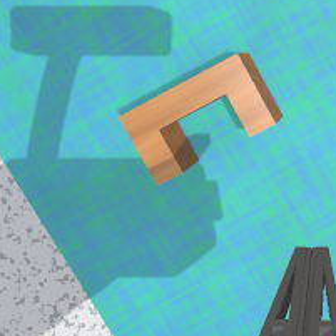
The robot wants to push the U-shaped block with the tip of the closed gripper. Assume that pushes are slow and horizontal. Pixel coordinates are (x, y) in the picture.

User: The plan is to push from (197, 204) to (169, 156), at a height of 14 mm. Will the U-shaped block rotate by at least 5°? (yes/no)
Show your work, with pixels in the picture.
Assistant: In the picture, it goes mostly up.
The center of mass is at (201, 109).
The push's line passes left of the center of mass.
Pushing up, left of the center of mass, turns it clockwise.
Answer: yes
